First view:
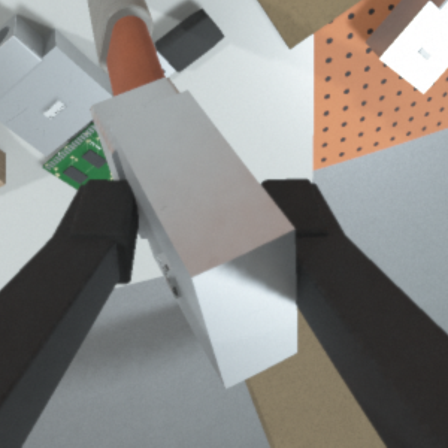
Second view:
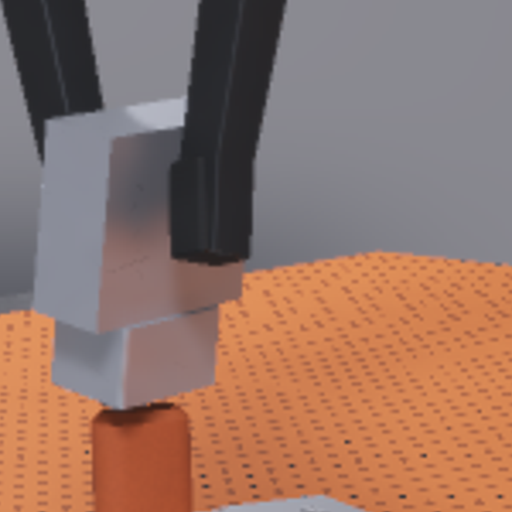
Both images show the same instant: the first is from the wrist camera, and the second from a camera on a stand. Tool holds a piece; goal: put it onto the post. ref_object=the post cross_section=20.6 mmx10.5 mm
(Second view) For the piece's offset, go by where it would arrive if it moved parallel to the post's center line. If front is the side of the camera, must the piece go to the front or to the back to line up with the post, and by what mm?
To the front, 2.4 mm.
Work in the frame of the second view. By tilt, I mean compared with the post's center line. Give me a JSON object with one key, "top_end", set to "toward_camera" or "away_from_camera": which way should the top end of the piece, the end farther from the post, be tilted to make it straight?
{"top_end": "away_from_camera"}
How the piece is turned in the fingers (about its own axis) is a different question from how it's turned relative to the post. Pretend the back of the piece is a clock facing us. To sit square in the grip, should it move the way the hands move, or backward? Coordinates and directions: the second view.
It should move the way the hands move, 8°.
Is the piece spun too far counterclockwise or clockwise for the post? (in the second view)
Counterclockwise
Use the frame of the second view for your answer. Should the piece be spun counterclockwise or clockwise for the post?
Clockwise
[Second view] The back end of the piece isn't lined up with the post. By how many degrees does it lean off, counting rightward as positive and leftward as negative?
+6°
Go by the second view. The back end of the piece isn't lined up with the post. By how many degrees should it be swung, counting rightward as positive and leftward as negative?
-6°
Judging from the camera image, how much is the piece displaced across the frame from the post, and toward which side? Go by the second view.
1.3 mm toward the left
